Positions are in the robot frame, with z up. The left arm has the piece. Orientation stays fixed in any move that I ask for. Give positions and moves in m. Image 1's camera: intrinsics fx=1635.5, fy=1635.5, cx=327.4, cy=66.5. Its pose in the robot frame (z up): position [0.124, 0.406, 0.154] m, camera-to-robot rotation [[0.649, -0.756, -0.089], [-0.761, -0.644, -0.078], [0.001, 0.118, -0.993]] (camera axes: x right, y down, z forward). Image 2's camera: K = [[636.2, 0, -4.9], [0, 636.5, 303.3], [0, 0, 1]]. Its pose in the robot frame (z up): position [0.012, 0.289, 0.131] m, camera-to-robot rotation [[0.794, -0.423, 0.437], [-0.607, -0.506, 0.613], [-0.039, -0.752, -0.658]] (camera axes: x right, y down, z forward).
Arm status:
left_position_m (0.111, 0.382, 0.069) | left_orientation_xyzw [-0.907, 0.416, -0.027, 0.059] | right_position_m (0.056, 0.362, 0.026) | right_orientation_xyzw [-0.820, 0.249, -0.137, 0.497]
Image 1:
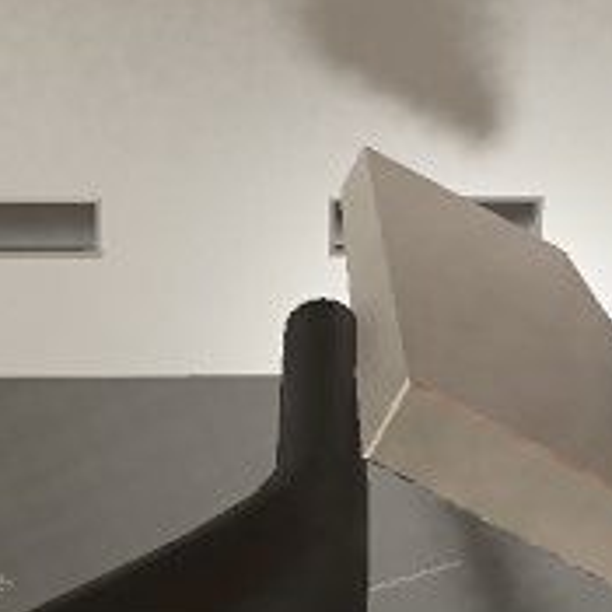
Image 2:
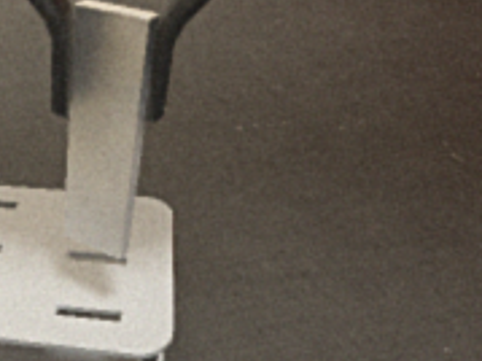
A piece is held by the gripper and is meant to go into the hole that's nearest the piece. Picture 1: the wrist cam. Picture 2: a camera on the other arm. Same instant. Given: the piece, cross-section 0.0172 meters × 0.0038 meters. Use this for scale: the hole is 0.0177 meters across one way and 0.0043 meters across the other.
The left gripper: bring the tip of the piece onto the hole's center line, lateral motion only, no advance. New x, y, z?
(0.107, 0.379, 0.069)
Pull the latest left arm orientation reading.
[-0.907, 0.416, -0.027, 0.059]
